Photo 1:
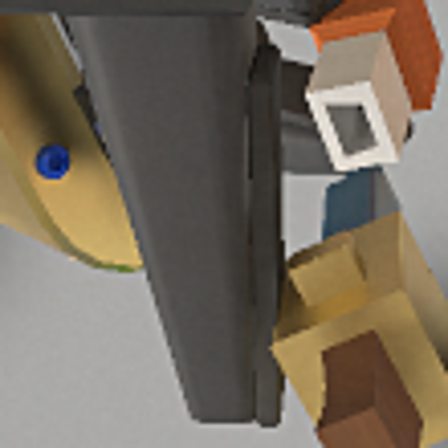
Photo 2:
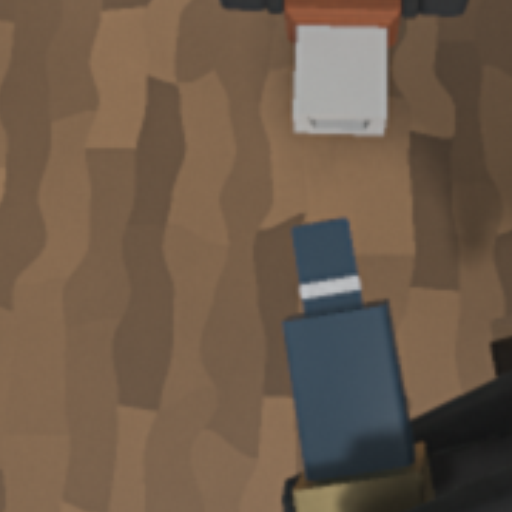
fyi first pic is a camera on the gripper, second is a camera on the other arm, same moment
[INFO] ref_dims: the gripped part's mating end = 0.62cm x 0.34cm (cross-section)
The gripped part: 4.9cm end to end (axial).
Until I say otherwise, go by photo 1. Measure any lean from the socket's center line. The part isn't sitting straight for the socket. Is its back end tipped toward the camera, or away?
Toward

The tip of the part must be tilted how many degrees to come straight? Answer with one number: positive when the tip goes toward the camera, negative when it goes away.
+17°

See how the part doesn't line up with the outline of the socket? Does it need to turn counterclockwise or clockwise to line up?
clockwise

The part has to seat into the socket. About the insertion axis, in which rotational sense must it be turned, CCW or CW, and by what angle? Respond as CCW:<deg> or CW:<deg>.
CW:8

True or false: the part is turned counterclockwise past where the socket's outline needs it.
True

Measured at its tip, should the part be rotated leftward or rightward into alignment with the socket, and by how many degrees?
Rightward, 5°

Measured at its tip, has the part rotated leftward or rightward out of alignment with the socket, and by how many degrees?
Leftward, 5°

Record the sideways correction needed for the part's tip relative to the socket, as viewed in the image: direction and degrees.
Right, 5°

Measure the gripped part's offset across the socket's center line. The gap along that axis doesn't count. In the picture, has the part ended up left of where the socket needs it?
No

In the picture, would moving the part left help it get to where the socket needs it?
Yes
